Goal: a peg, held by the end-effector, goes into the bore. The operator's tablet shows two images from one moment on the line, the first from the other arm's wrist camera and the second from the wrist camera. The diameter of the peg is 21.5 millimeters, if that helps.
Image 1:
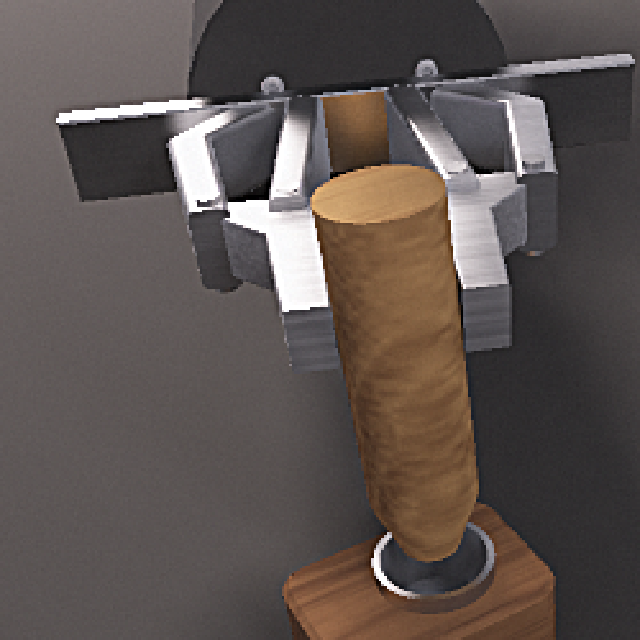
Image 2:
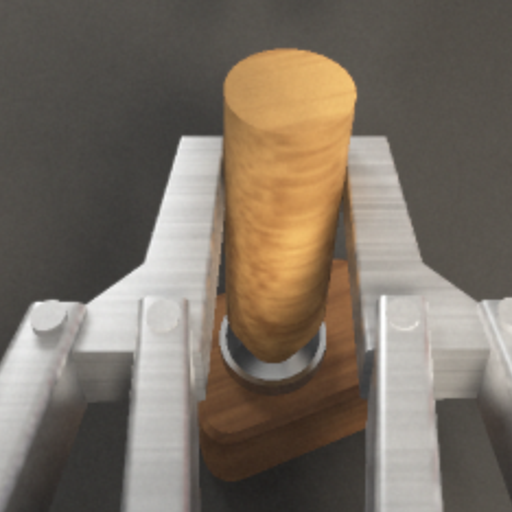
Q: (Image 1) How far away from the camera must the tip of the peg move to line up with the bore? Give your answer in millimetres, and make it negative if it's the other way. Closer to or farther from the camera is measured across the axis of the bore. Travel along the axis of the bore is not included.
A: -2
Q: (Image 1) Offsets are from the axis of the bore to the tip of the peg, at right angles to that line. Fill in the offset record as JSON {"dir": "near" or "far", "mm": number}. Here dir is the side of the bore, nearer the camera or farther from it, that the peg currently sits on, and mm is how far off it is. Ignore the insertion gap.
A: {"dir": "far", "mm": 2}
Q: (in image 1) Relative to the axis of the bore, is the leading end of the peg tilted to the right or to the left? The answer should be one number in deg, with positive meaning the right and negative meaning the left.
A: 2
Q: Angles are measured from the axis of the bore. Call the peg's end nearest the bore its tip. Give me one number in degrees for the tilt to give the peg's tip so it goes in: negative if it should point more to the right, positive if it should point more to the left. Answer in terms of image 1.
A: +2°
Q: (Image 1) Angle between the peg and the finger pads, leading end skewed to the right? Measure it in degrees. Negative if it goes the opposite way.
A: 3
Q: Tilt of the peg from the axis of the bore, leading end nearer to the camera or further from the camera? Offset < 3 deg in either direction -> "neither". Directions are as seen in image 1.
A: neither
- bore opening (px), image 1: (433, 556)
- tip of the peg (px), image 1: (431, 541)
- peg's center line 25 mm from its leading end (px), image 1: (415, 441)
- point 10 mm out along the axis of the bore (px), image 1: (429, 519)
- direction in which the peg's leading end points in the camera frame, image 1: [0.10, 0.75, 0.65]
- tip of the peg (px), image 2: (273, 338)
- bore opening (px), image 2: (273, 333)
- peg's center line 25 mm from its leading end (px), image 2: (277, 270)
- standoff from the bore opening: 2 mm
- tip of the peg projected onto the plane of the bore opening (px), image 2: (273, 343)
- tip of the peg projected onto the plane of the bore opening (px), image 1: (431, 548)
